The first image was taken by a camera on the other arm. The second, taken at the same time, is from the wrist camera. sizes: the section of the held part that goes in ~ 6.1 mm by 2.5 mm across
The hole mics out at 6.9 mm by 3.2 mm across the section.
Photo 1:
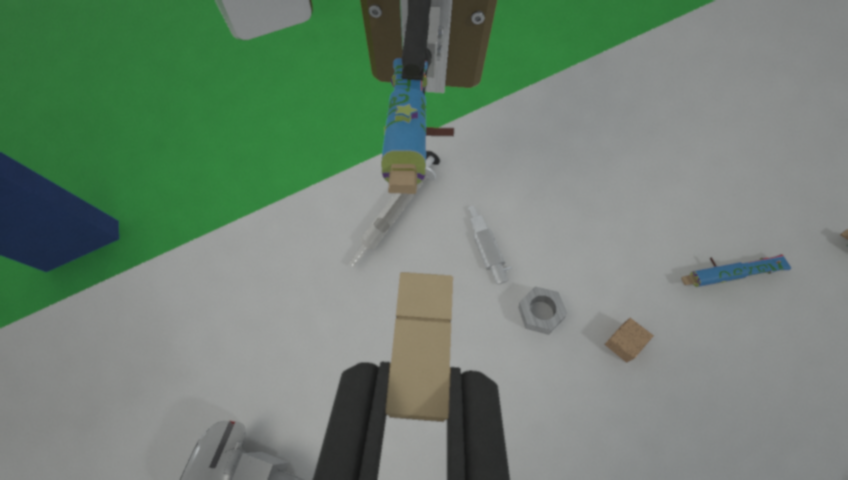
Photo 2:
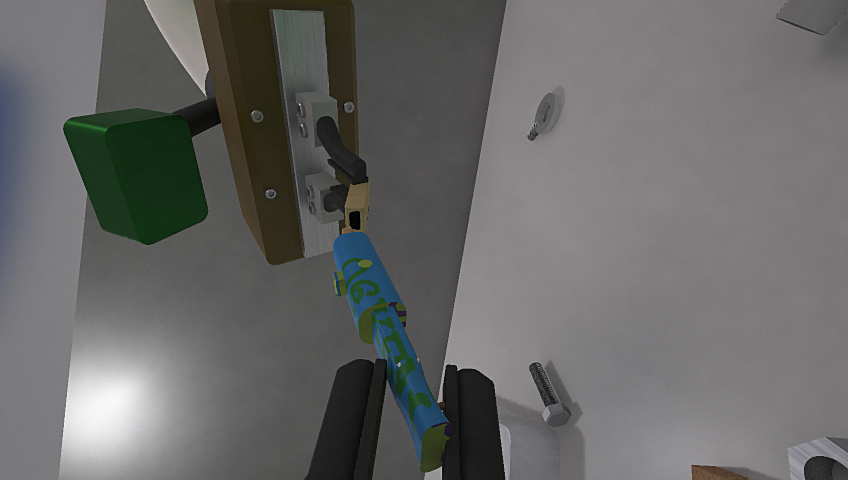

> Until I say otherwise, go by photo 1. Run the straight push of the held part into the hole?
No. Tilt the held part's back end 2° to the right and 18° nearer to the camera, pivoting on its tip. Move the held part 6.3 mm to the right. Then slide it straight in.

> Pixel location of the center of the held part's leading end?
[402, 189]

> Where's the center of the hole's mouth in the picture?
[426, 278]

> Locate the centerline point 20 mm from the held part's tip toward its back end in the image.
[405, 136]

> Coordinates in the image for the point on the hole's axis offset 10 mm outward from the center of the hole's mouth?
[429, 230]

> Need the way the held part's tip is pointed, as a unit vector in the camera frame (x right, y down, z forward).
[-0.01, 0.73, -0.68]

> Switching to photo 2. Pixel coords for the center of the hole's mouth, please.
[354, 220]

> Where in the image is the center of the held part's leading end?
[346, 236]

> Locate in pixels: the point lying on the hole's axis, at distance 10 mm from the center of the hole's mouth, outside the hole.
[351, 237]

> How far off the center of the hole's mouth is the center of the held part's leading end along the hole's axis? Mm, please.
19.1 mm

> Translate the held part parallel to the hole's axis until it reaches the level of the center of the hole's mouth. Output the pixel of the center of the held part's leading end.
[354, 203]

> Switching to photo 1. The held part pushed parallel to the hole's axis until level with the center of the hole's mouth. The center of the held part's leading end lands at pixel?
[392, 275]
